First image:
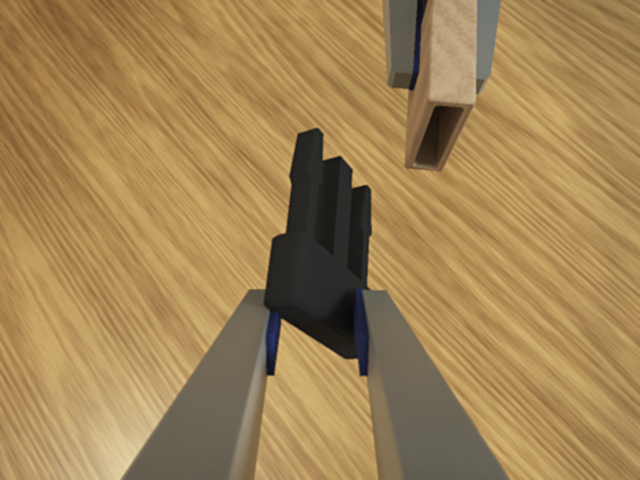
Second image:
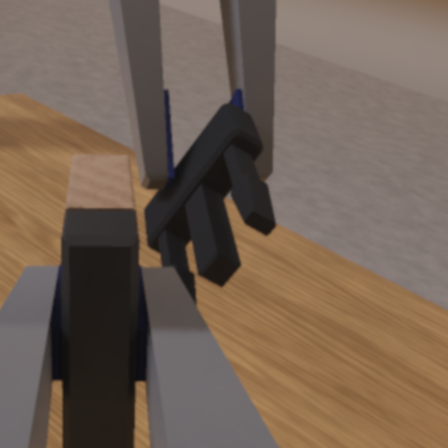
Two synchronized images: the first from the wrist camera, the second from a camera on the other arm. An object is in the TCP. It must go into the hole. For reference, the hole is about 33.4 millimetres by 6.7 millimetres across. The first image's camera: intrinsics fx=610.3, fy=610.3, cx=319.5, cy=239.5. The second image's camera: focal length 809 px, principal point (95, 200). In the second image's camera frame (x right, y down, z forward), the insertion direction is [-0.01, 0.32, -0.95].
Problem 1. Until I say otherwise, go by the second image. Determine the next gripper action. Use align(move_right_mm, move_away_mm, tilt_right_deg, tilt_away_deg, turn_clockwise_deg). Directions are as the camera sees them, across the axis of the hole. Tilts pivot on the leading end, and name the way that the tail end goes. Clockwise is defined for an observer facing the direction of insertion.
align(-22.1, -11.2, -2, 11, 31)

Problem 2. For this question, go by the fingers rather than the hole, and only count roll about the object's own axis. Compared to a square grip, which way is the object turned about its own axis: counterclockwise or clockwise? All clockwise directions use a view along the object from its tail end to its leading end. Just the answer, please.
counterclockwise
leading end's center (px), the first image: (336, 163)
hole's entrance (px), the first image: (435, 140)
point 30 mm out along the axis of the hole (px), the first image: (431, 257)
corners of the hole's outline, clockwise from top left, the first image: (434, 105), (465, 107), (436, 168), (412, 166)
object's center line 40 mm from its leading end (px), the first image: (325, 310)
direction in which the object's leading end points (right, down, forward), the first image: [0.08, -0.88, 0.47]
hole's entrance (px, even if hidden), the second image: (100, 248)
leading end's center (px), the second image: (220, 271)
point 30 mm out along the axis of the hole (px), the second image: (100, 198)
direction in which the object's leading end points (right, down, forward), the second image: [0.00, 0.50, -0.87]
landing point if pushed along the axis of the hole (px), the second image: (223, 282)
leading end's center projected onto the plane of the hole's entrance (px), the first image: (338, 144)
